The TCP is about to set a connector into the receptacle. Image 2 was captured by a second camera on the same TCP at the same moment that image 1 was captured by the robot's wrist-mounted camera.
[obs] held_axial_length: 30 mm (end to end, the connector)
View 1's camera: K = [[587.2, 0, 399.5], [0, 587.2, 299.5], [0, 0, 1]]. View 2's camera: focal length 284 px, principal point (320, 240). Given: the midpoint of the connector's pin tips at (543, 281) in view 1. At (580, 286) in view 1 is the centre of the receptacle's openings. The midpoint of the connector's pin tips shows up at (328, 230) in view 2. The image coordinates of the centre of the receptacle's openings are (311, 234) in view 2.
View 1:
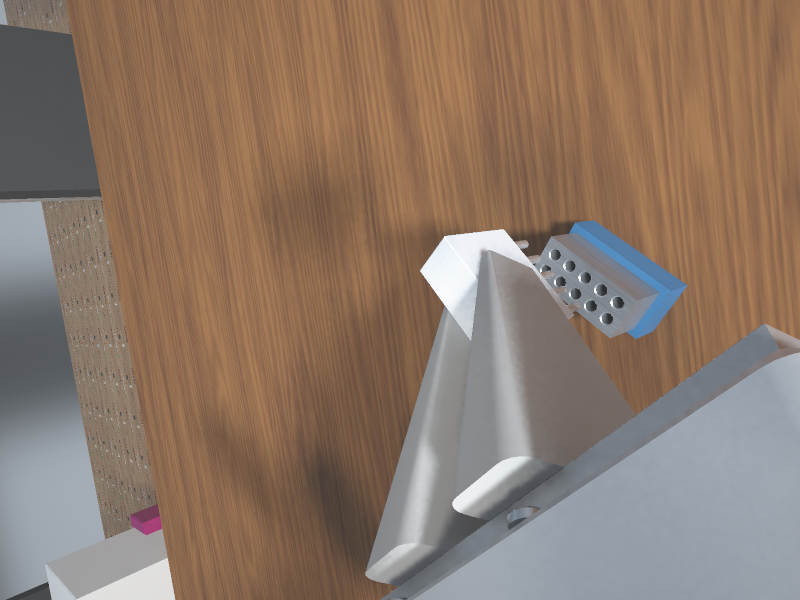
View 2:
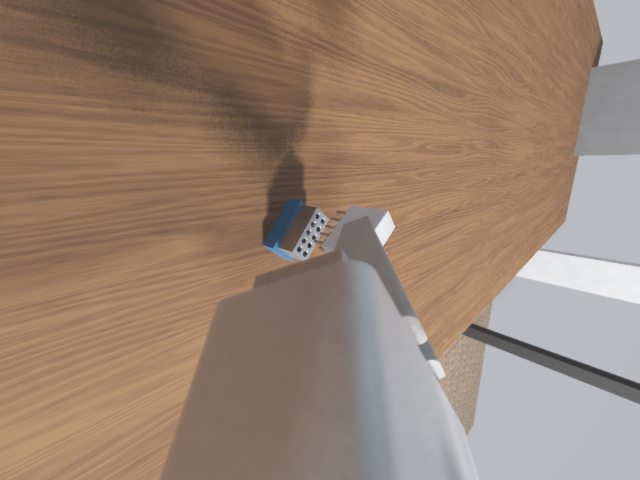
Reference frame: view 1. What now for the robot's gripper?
Turn the connector 12° anticlockwise, as seen from its tail end. Move the connector 3.4 mm toward the bottom of the picture and 3.3 mm toward the viewer. Then guide it straight in.
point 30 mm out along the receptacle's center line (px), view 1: (509, 305)
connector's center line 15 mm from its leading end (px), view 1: (507, 289)
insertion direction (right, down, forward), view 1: [0.72, -0.15, 0.68]
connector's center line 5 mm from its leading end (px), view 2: (335, 231)
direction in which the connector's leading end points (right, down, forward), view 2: [-0.69, -0.17, 0.70]
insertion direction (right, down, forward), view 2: [-0.69, -0.18, 0.70]
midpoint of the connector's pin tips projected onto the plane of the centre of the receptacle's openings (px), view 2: (315, 227)
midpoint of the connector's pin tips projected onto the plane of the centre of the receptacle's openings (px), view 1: (565, 276)
